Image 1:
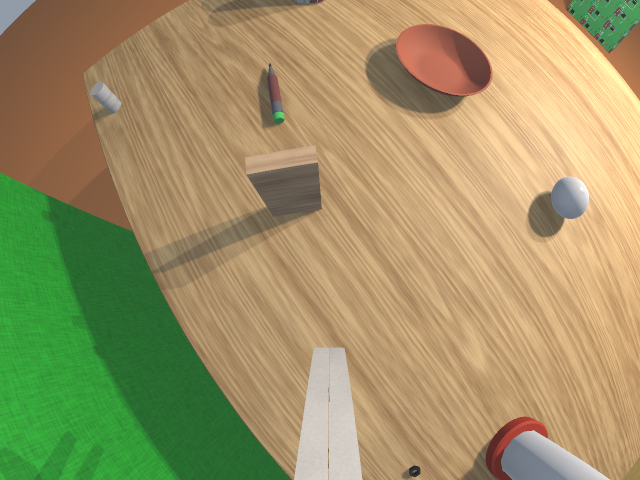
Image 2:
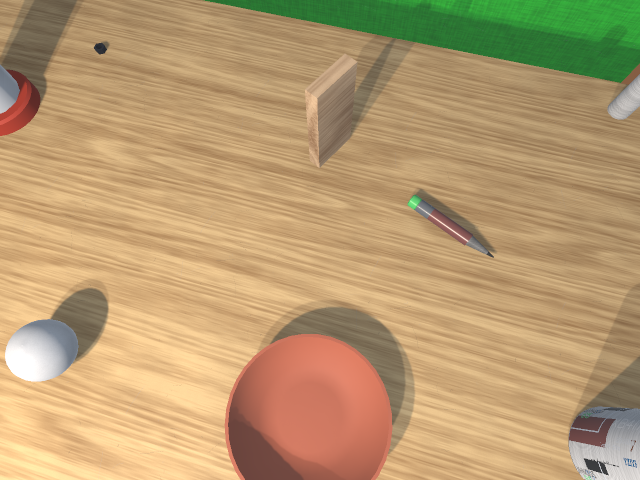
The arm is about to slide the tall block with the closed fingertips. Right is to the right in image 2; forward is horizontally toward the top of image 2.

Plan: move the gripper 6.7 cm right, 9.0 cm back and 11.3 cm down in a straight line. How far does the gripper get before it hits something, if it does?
All the way
